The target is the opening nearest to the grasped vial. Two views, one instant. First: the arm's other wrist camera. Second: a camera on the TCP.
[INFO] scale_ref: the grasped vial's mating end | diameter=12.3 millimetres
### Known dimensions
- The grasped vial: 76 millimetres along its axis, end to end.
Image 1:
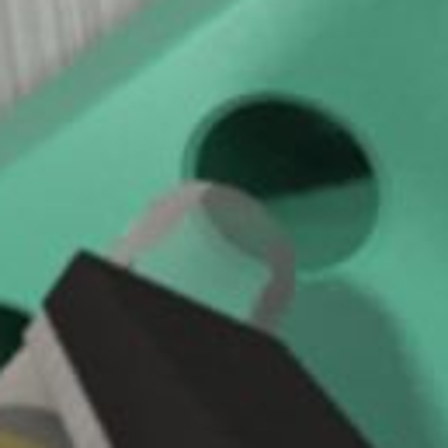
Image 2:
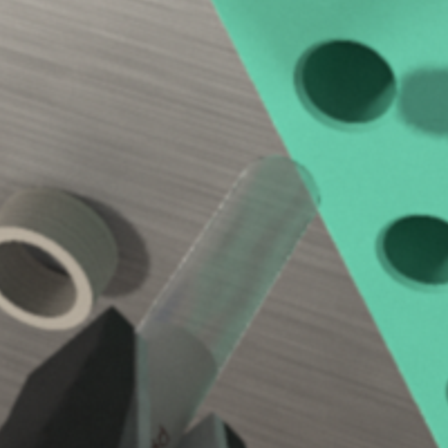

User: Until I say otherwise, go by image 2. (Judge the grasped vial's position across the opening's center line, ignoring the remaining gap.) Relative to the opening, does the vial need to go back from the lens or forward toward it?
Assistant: Forward toward the lens, 2.9 mm.
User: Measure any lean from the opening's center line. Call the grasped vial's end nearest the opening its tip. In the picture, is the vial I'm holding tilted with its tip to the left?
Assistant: No
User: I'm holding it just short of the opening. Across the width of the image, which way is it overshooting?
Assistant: To the left.
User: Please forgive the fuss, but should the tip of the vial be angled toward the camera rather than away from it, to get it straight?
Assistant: No
